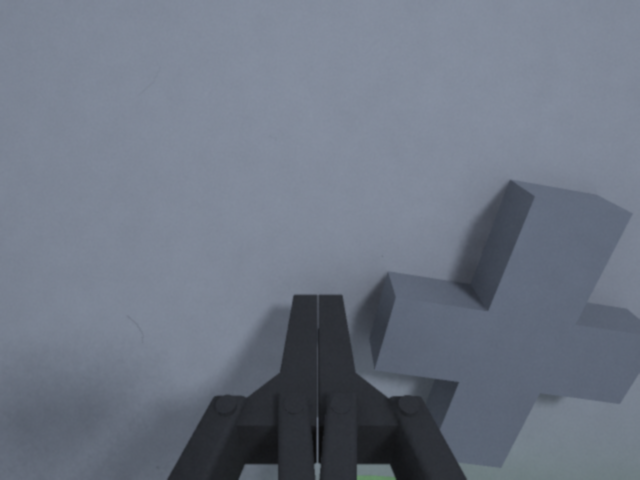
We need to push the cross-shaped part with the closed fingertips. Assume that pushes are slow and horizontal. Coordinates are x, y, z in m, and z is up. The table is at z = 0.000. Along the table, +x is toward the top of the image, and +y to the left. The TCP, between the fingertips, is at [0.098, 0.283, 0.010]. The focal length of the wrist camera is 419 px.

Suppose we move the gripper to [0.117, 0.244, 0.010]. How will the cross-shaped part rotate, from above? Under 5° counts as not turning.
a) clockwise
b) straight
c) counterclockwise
a
